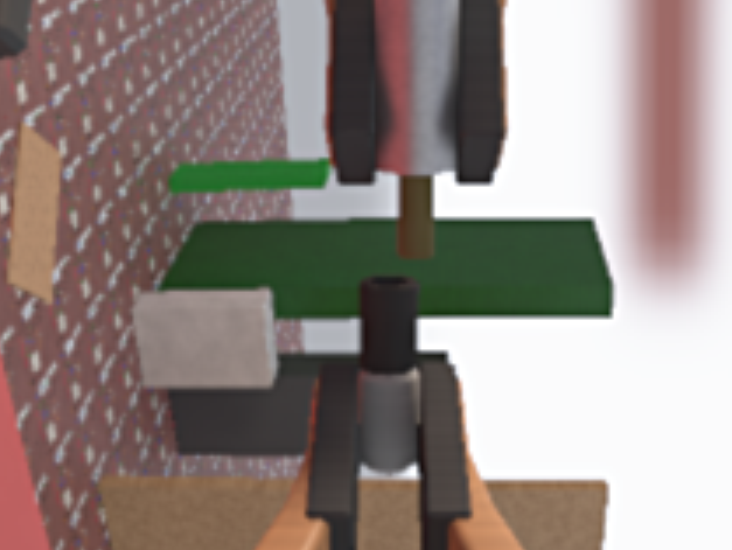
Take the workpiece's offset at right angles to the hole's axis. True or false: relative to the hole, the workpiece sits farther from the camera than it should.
False
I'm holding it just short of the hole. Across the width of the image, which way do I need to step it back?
To the left.
